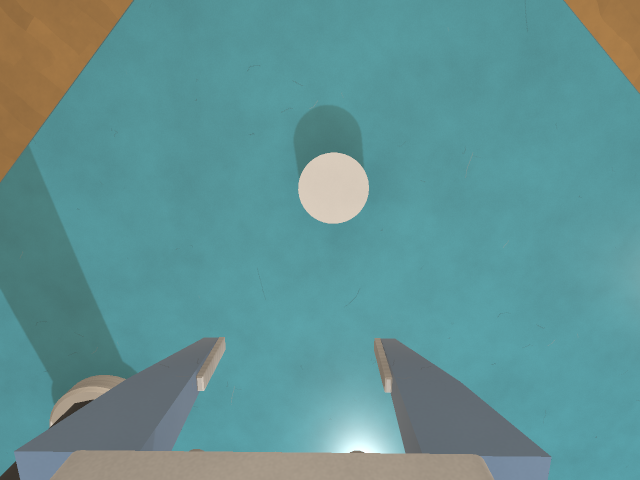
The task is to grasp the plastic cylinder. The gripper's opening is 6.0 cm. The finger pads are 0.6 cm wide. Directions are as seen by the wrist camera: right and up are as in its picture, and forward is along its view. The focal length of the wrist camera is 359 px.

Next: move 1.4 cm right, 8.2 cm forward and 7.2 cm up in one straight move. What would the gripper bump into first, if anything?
Nothing

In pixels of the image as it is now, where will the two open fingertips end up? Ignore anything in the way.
(282, 191) and (376, 191)

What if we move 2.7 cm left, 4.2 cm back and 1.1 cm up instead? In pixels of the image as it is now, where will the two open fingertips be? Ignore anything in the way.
(94, 347) and (302, 348)

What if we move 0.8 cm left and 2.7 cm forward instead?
(224, 326) and (349, 327)
